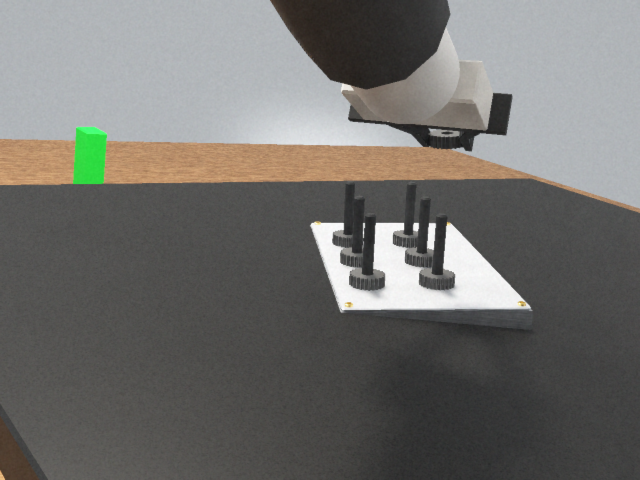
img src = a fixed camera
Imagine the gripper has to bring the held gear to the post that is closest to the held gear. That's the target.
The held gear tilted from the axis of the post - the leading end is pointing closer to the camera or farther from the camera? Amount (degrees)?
Farther, 3.4°
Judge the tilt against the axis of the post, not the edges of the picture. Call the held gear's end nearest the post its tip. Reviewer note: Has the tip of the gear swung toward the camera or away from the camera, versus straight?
The tip has swung 3.4° away from the camera.
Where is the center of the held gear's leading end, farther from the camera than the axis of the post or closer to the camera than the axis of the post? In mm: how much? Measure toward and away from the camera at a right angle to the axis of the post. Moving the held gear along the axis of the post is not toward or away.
Can't tell exactly from this view: somewhere between 6.0 mm closer and 6.0 mm farther. I'd look again from closer, or from another side.
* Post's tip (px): [441, 214]
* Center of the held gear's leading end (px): [447, 145]
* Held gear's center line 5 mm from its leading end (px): [447, 137]
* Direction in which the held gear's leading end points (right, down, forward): [0.04, 0.94, 0.33]
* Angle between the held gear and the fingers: 60.8°
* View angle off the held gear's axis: 77.0°
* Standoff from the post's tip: 49.0 mm
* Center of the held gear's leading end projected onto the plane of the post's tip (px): [441, 214]
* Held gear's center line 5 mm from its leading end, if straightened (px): [447, 137]
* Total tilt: 5.3°
